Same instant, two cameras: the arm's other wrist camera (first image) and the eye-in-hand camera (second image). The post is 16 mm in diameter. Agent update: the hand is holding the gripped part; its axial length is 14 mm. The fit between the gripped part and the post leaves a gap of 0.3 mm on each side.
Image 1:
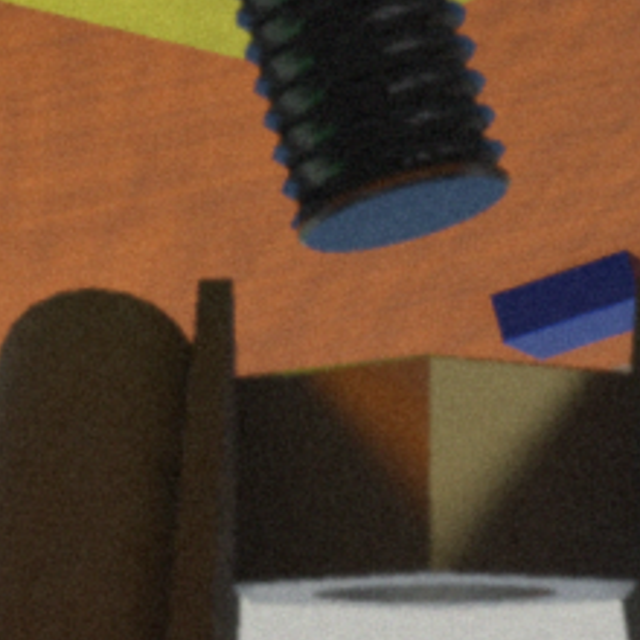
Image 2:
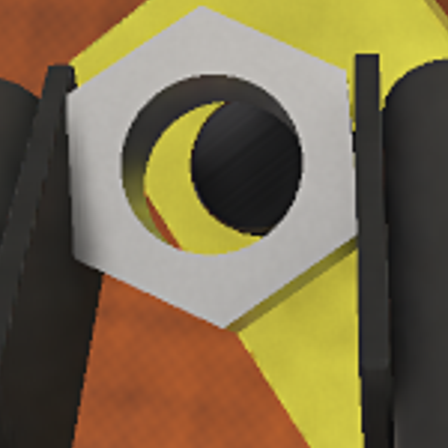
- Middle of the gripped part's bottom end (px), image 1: (433, 391)
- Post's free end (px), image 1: (406, 216)
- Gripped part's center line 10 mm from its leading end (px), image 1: (434, 539)
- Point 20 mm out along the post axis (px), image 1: (483, 492)
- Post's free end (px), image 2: (254, 161)
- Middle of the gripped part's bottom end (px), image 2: (227, 183)
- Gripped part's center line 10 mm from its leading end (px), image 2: (216, 169)
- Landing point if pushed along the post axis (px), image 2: (270, 193)
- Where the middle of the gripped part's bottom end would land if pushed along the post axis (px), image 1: (382, 209)

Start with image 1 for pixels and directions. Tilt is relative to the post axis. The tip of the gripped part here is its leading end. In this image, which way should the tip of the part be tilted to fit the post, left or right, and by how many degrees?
Left, 15 degrees

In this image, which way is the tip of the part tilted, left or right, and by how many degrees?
Right, 15 degrees

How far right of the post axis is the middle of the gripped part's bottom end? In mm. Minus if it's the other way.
-1.4

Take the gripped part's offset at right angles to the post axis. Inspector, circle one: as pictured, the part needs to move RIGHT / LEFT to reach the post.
Right

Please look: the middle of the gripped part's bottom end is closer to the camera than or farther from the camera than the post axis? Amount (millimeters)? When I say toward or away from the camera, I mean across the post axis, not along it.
Closer, 3.7 mm

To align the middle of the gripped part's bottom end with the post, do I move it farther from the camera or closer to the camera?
Farther

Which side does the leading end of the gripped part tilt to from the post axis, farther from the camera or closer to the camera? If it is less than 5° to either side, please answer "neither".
neither

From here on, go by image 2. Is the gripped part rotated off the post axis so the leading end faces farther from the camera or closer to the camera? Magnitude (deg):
Farther, 13°

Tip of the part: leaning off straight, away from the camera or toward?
Away
